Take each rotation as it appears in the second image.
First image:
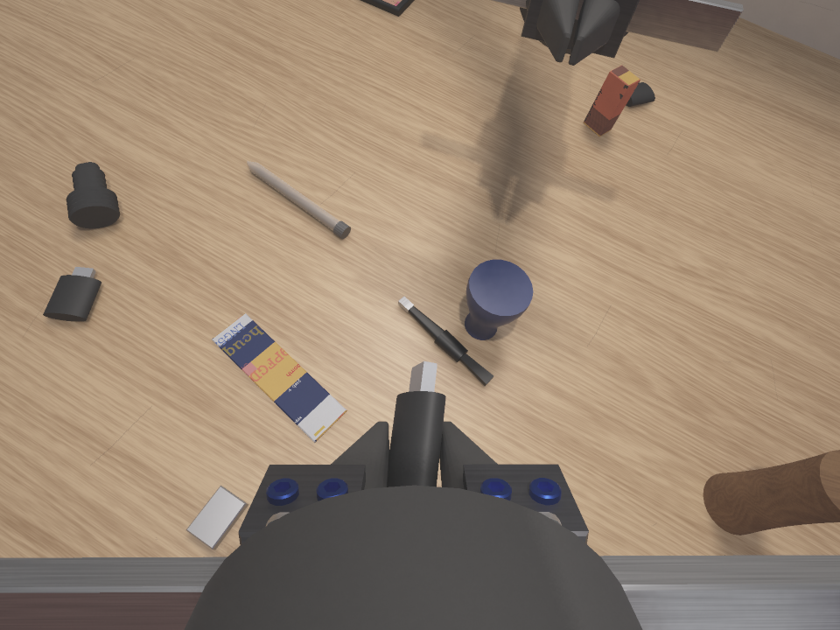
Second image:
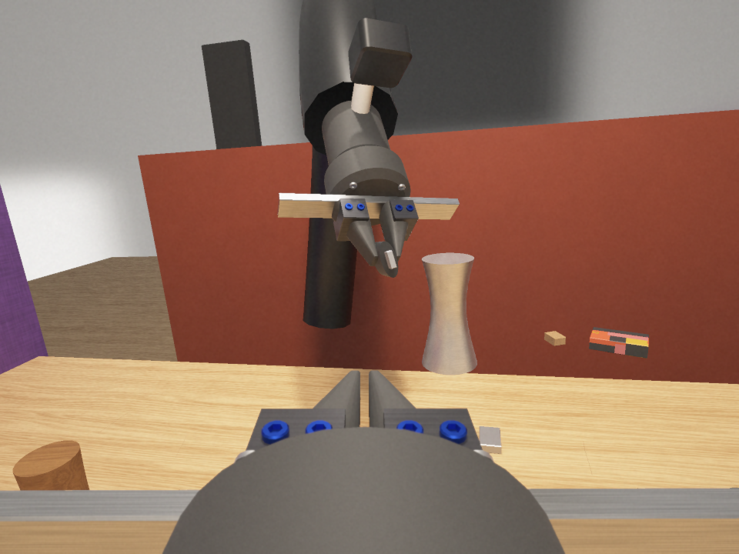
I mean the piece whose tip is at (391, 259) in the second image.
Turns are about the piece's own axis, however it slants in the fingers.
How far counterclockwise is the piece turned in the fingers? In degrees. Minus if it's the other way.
+16
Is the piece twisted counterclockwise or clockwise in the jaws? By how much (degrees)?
Counterclockwise, 16°
